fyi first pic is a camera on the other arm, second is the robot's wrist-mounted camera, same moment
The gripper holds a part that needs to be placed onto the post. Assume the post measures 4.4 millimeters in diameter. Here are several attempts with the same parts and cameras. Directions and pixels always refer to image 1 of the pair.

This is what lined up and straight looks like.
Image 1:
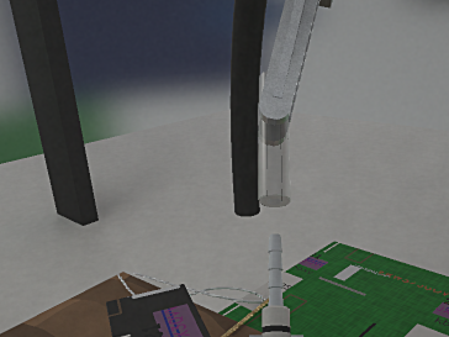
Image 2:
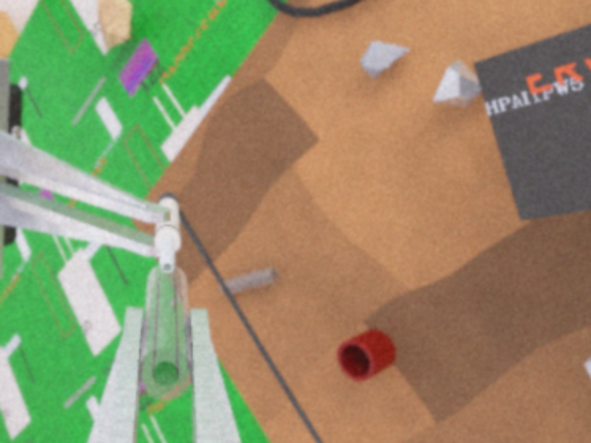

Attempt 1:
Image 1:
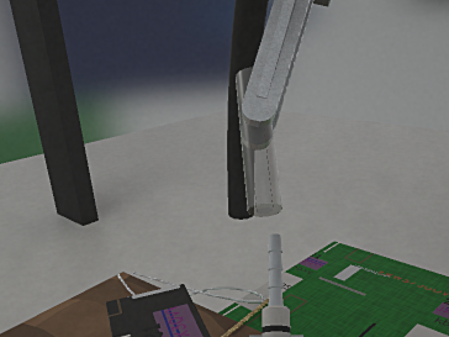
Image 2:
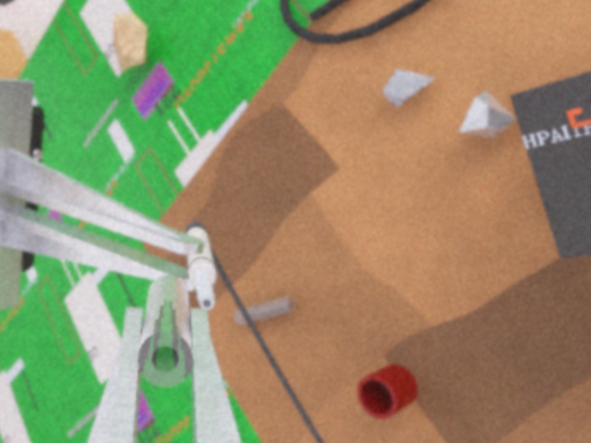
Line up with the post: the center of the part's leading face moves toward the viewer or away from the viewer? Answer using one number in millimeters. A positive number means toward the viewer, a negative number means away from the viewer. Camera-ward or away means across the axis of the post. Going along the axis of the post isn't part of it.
-10.3
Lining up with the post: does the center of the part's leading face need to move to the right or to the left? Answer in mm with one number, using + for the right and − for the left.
2.8
